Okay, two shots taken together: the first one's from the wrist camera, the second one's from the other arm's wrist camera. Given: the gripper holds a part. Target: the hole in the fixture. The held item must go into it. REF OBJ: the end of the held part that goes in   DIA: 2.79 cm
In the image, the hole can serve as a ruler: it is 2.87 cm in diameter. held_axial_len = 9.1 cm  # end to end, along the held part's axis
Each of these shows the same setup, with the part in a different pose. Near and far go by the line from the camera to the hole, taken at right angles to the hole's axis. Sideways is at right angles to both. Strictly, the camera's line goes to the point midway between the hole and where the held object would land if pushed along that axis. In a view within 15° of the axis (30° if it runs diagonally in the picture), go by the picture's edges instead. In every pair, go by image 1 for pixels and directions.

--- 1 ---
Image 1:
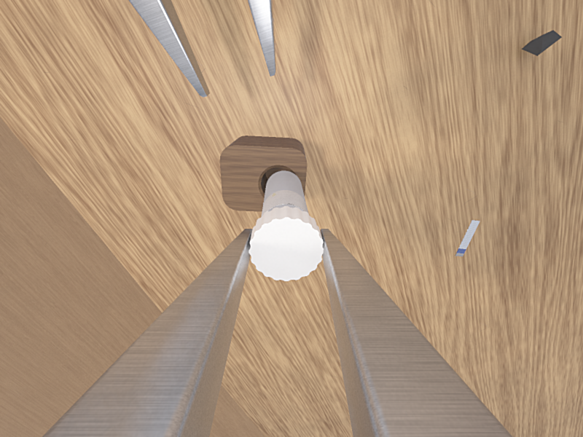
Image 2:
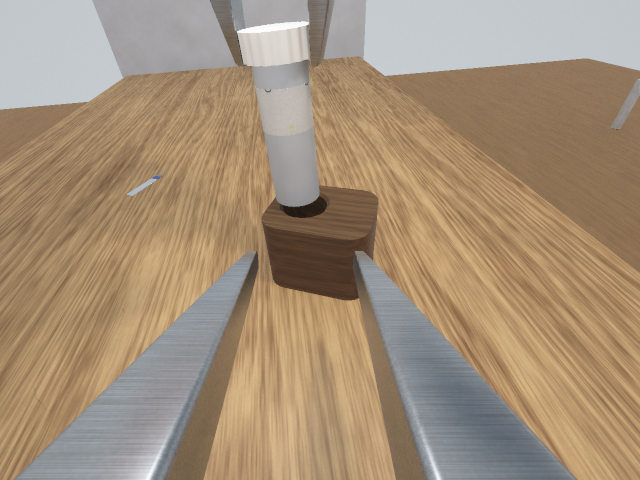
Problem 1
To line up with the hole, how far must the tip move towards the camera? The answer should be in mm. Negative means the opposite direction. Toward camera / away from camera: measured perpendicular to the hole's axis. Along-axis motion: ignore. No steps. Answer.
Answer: 0.2
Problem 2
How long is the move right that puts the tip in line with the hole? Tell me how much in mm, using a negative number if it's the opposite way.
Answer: -4.4
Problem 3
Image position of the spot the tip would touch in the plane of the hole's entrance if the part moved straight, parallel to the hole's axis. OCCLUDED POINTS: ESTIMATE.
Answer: (284, 186)

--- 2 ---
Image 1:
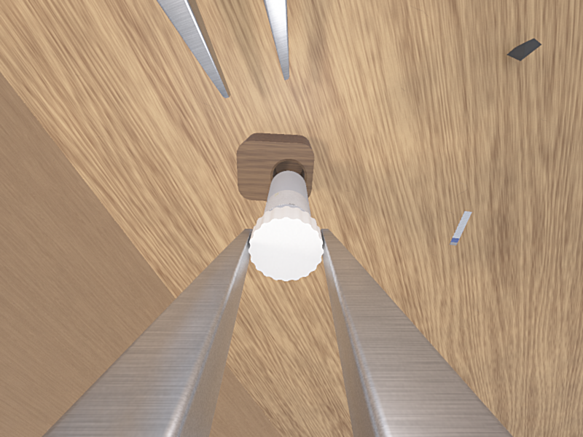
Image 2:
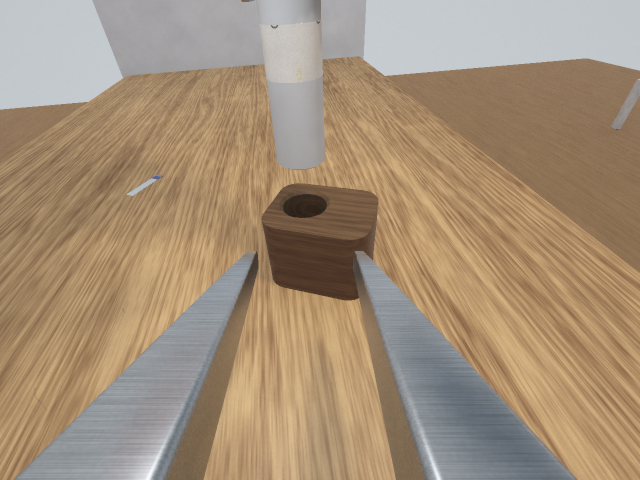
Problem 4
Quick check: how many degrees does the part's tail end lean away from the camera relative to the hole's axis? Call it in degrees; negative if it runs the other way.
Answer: 0
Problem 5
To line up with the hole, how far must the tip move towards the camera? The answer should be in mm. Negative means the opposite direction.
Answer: 0.0
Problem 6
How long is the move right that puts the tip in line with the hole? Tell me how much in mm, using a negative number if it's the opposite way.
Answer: 0.0
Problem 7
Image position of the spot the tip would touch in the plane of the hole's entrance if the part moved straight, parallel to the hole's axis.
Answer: (288, 177)

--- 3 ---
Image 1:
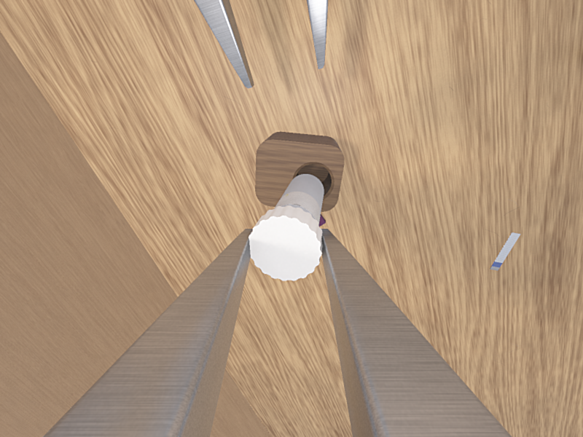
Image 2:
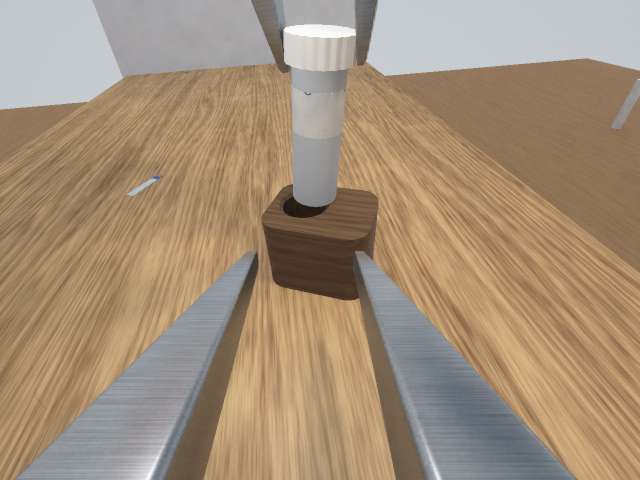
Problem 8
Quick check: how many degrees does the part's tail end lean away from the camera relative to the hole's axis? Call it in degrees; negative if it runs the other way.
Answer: -1
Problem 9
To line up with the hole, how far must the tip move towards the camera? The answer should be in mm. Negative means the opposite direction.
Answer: 6.3
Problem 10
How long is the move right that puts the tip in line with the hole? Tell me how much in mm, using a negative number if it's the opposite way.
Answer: 5.2
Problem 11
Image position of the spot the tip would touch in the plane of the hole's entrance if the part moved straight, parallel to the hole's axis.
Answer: (306, 190)

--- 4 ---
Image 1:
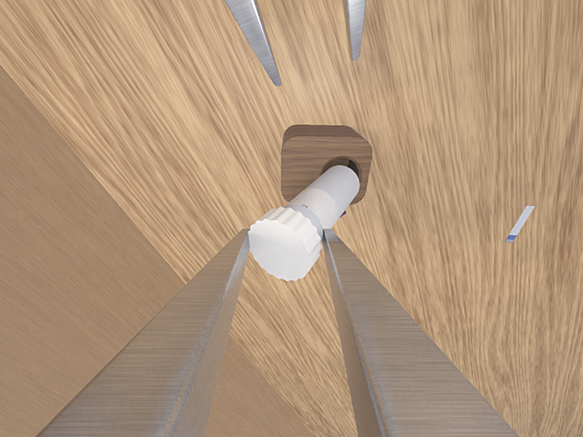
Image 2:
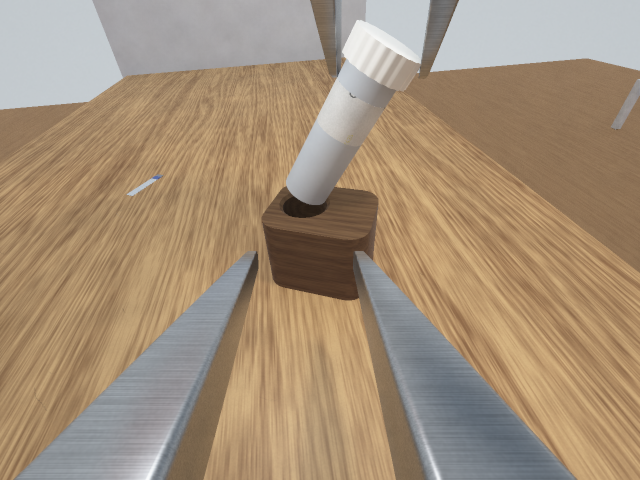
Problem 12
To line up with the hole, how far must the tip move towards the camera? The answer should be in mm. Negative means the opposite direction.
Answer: 1.2
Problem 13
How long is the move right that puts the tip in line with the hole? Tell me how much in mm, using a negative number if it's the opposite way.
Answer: 1.6
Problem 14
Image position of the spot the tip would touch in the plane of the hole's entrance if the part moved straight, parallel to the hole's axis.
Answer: (339, 179)

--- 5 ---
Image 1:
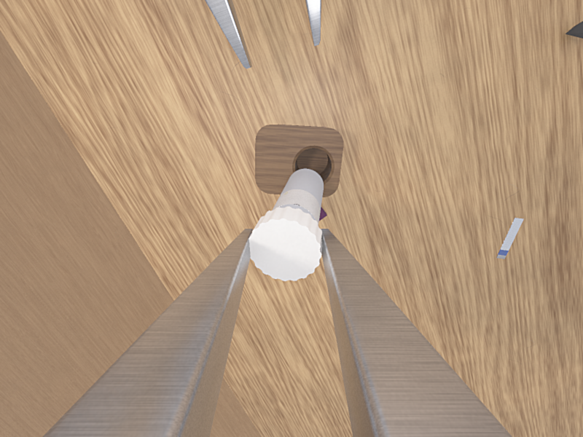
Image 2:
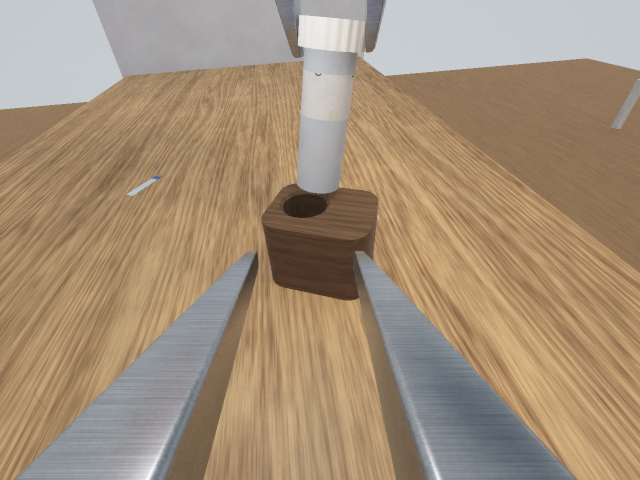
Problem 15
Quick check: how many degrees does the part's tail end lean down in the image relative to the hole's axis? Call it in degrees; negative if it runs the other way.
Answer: 7
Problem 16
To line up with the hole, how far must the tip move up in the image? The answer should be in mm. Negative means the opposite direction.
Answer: 13.6
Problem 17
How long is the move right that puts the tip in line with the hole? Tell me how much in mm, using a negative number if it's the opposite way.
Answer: 5.5
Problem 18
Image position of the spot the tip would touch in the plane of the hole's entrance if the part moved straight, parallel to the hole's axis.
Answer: (305, 184)
